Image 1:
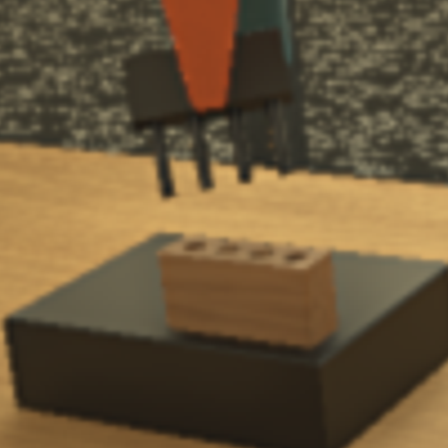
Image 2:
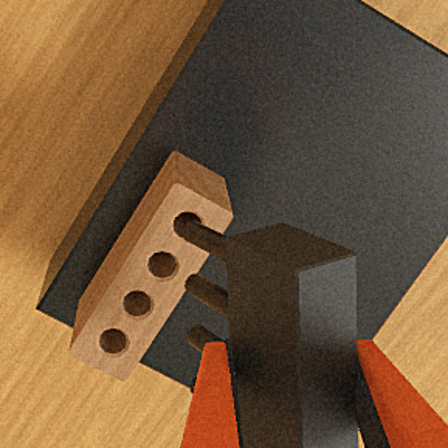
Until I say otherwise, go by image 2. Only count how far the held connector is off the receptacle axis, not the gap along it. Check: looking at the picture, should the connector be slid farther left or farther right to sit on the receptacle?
Farther left

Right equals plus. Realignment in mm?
-6.9 mm

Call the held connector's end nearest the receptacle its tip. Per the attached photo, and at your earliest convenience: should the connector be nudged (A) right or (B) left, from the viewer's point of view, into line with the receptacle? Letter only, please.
B

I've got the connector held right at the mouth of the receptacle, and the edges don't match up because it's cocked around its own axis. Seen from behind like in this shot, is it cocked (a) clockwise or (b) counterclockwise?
b

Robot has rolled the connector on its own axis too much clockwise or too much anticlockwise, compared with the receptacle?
anticlockwise

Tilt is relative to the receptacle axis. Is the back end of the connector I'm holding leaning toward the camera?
Yes.

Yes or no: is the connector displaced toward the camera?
Yes

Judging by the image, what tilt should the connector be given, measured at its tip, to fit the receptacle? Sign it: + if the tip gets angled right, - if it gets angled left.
29°

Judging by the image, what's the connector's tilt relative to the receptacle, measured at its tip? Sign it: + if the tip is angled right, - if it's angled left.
-29°

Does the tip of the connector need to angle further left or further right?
Further right
